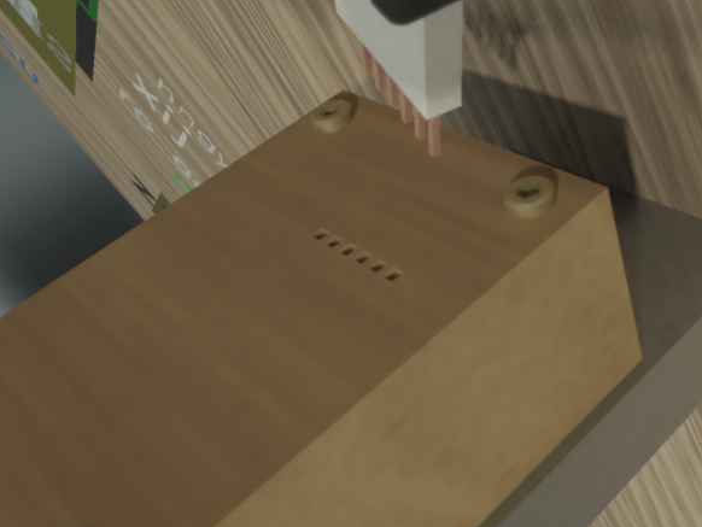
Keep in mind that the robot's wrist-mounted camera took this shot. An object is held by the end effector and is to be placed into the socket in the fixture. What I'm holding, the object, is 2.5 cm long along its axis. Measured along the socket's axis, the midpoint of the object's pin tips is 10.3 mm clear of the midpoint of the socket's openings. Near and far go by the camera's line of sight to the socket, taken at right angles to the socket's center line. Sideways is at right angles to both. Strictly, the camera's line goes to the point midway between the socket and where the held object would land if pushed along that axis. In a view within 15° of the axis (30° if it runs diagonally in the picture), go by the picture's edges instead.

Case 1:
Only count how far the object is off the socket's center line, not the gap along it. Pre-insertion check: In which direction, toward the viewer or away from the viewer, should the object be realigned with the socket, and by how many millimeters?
Toward the viewer, 4.2 mm
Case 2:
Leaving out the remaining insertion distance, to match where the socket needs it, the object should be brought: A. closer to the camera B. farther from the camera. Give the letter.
A
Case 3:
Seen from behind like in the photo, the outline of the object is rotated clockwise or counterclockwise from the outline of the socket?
clockwise
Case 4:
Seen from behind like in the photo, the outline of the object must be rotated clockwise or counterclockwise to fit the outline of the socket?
counterclockwise
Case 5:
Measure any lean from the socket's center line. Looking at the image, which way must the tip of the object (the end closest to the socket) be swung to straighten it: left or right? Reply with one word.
right
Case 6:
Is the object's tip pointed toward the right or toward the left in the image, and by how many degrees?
Toward the left, 12°
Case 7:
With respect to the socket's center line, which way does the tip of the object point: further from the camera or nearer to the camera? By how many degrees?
18° further
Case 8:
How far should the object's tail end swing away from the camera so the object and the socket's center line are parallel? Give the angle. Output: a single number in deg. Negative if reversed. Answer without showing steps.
18
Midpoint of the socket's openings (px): (355, 253)
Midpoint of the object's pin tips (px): (400, 112)
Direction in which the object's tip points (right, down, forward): [-0.11, 0.52, 0.85]
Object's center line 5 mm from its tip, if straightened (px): (382, 65)
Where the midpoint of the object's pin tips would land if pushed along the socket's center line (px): (433, 196)
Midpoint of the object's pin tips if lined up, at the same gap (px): (313, 170)
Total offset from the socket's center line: 10.7 mm
